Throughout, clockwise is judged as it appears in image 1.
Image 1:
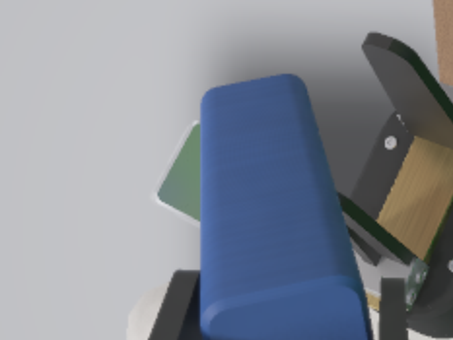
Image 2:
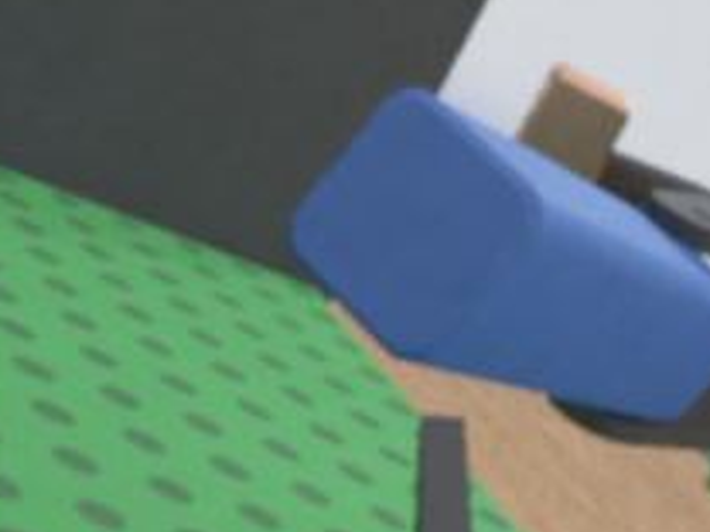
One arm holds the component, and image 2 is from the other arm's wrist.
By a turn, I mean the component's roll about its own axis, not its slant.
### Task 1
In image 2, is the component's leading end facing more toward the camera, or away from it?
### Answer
toward

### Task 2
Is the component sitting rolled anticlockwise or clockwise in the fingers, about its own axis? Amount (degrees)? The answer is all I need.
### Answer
10 degrees anticlockwise

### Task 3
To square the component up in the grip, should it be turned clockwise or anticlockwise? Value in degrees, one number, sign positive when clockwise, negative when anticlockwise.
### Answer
10
